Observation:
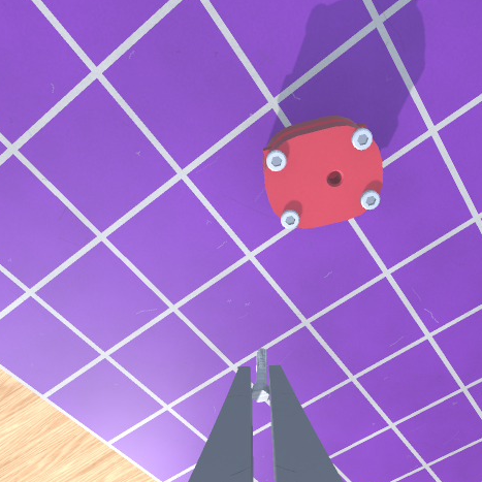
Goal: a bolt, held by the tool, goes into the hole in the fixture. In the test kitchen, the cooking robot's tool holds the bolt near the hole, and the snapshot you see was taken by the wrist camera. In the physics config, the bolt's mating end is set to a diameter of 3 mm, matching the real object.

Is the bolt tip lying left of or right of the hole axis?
left
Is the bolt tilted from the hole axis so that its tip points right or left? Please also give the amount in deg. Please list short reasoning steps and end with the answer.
Tip at [261, 351]
10 mm back along its center line: [261, 374]
If it were straight, that would be at [262, 373]
The difference has a component of 1.6 px left
At about 3.53 px/mm, that's 1.6 / 3.53 = 0.5 mm
Its tail end leans asin(0.5 / 10) = 3° that way, so its tip points right
Answer: 3° right
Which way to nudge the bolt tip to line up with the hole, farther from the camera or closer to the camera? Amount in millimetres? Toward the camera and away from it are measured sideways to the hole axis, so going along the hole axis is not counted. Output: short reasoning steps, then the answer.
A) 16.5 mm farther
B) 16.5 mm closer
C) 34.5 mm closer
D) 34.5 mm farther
Tip at [261, 351], hole at [335, 178]
Gap along the axis ≈ 37.1 mm
Pushed straight in, it lands at [258, 290]
Its miss has a component of 91.4 px farther from the camera
Scale that way ≈ 2.65 px/mm
Offset = 91.4 / 2.65 = 34.5 mm
Answer: C
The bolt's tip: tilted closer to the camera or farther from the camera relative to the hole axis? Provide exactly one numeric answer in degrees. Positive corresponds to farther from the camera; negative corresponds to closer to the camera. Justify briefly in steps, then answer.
Tip at [261, 351]
10 mm back along its center line: [261, 374]
If it were straight, that would be at [262, 373]
The difference has a component of 0.2 px farther from the camera
At about 2.79 px/mm, that's 0.2 / 2.79 = 0.1 mm
Its tail end leans asin(0.1 / 10) = 1° that way, so its tip points closer to the camera
Answer: -1
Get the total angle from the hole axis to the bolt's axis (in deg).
3
